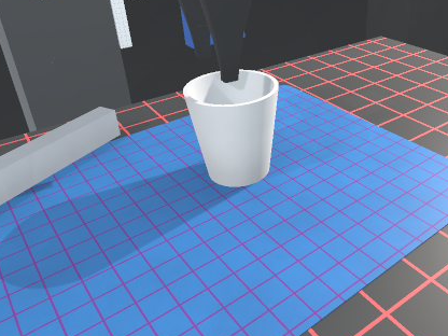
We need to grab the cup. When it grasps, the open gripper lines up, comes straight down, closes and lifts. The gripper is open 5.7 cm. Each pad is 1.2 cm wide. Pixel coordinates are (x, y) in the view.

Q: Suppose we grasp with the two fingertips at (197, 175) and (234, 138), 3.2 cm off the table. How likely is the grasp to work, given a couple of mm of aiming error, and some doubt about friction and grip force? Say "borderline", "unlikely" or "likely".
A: likely
